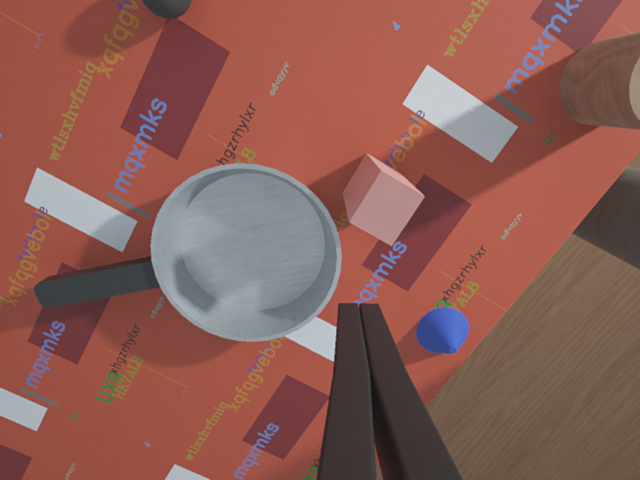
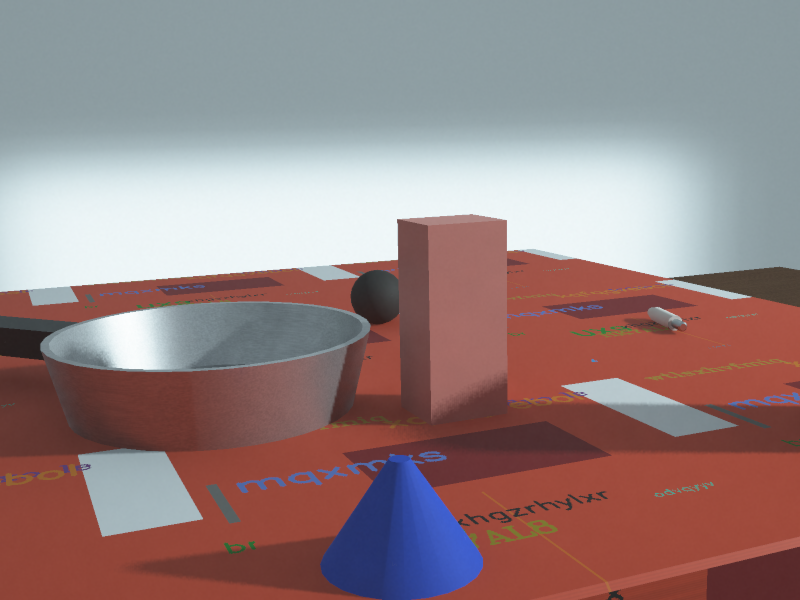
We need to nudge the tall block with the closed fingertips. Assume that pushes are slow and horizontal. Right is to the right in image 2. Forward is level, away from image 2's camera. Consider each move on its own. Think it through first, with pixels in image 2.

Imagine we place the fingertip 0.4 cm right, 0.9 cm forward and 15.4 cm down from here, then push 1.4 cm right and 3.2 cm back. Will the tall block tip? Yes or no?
Center of mass: (452, 316)
Path: (414, 224) to (449, 232)
The push is 7.7 cm up, and the edge of the base is 1.5 cm past the center of mass.
Tipping takes table friction over about 0.2, and most tables have more.
Answer: Yes

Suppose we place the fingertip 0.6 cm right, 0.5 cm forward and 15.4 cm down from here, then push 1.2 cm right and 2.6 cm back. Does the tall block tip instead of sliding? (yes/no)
Center of mass: (452, 316)
Path: (419, 227) to (448, 233)
The push is 7.6 cm up, and the edge of the base is 1.5 cm past the center of mass.
Tipping takes table friction over about 0.2, and most tables have more.
Answer: yes
